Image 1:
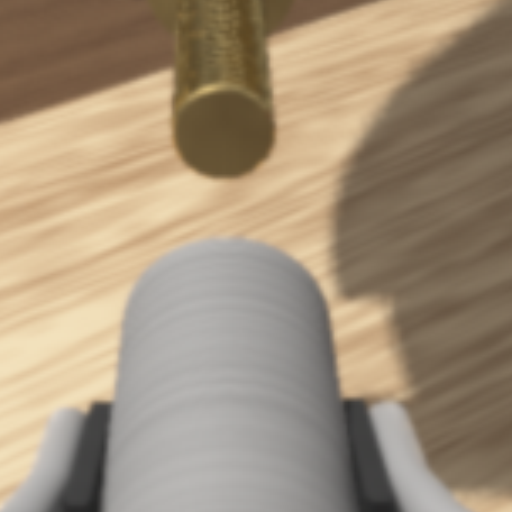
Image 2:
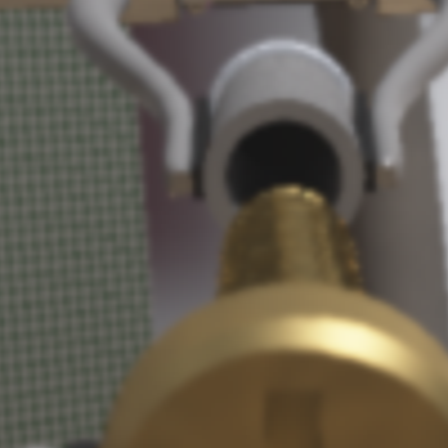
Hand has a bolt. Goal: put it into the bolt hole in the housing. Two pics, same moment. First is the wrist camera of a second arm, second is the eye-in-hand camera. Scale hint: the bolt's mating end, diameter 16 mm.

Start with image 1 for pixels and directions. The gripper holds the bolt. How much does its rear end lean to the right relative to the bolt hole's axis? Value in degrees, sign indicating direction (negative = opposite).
0
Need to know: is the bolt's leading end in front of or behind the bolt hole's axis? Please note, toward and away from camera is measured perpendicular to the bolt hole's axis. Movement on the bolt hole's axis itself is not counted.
In front
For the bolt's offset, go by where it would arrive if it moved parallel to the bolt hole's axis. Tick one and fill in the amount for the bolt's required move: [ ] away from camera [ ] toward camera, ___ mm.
Away from camera, 0.9 mm
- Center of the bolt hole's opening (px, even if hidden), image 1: x=226, y=328
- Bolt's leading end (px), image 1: x=223, y=134
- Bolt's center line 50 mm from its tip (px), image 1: x=221, y=21
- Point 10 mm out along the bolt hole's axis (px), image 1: x=225, y=284
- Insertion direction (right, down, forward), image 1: [0.00, 0.45, -0.89]
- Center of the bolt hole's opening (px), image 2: x=283, y=178
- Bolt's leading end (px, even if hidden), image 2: x=286, y=252
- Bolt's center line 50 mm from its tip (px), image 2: x=291, y=376
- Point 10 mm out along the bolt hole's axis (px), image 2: x=284, y=191
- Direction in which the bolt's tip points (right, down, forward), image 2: [-0.02, -0.19, 0.98]
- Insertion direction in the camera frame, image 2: [-0.02, -0.19, 0.98]
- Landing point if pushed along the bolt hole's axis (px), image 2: x=283, y=171
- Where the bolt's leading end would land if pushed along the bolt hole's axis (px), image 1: x=226, y=321
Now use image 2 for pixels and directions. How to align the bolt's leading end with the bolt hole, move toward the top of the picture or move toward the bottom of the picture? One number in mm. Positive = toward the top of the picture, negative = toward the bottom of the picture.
-0.9
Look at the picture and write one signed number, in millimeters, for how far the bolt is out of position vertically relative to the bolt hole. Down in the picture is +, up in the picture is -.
-0.9 mm
